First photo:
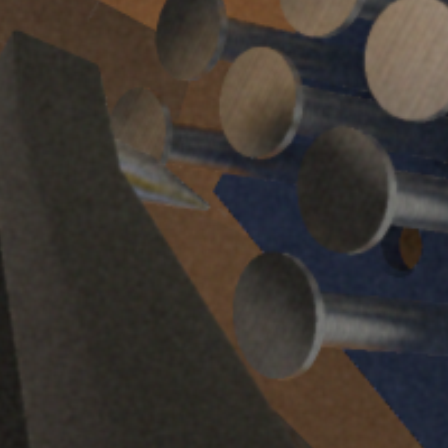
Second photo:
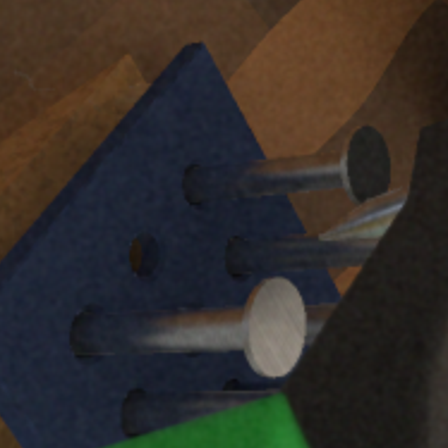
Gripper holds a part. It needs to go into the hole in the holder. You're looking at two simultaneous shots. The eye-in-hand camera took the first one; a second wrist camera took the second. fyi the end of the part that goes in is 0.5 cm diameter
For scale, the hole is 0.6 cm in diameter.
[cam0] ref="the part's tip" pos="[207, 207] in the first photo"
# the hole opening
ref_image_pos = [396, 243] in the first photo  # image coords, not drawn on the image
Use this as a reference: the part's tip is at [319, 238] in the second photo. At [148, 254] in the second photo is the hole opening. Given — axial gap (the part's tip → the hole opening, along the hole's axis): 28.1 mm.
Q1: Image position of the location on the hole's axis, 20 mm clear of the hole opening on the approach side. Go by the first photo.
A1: [268, 226]
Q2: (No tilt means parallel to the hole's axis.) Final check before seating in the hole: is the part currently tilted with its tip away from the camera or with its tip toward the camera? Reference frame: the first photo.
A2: It is tilted with its tip 21.1° toward the camera.
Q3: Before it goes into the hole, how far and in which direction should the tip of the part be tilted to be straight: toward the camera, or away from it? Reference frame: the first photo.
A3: 21.1° away from the camera
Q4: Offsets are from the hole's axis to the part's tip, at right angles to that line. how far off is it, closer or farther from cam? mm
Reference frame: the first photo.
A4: farther, 0.7 mm
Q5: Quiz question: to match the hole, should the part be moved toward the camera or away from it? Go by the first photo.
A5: Toward it
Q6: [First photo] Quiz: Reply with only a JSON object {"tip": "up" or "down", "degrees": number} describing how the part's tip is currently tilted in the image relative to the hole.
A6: {"tip": "down", "degrees": 15.9}
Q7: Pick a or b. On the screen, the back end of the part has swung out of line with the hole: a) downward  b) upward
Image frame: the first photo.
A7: b
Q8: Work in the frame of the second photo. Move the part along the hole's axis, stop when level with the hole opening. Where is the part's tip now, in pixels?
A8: [154, 251]
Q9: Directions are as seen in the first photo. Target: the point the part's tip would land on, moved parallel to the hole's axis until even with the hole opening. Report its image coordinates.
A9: [392, 233]
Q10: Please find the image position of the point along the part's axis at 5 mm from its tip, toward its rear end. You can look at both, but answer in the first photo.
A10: [165, 188]
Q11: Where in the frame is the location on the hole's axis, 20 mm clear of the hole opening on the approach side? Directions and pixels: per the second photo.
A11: [264, 245]
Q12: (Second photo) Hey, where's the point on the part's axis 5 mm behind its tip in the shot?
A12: [355, 225]
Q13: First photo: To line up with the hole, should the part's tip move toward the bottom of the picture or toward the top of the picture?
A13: Down
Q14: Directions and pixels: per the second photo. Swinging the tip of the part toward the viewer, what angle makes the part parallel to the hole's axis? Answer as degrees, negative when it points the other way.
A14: -21.8
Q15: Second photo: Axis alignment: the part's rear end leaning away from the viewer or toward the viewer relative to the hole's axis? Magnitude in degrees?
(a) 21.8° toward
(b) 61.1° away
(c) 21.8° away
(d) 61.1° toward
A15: c
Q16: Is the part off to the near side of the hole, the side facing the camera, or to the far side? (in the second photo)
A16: far
